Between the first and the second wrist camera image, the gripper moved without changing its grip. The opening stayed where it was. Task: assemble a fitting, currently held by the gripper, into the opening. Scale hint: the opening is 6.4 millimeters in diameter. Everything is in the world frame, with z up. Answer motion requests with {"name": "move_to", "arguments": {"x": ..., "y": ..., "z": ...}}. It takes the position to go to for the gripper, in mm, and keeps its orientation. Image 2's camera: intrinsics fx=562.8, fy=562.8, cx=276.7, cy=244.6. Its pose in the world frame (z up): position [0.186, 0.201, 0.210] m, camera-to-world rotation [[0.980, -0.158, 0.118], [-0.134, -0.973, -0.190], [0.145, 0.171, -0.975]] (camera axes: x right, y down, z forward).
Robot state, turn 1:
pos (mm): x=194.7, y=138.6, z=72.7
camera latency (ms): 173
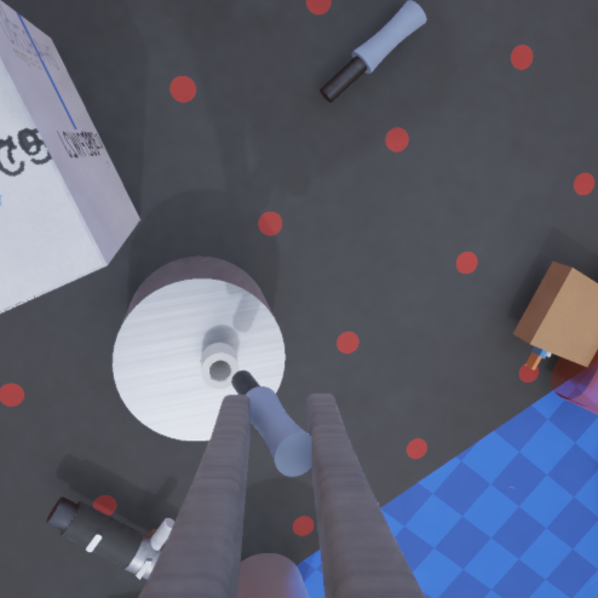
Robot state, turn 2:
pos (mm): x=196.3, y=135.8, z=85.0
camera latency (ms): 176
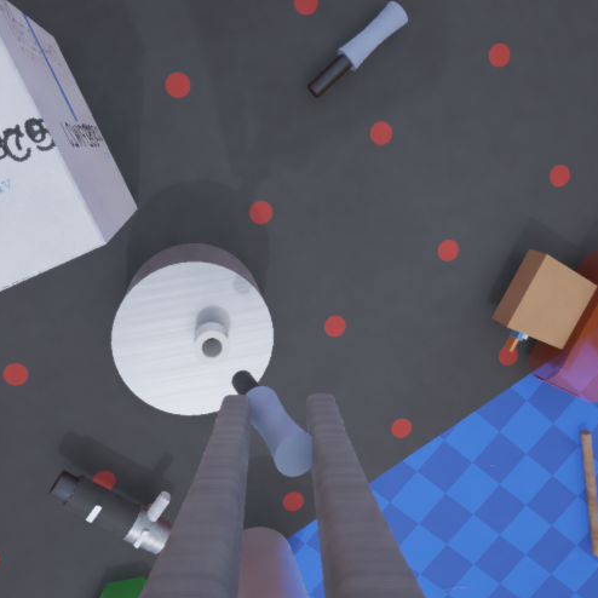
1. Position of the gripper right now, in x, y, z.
x=196.3, y=135.8, z=85.0
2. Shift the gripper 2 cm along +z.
{"name": "move_to", "arguments": {"x": 196.3, "y": 135.8, "z": 105.0}}
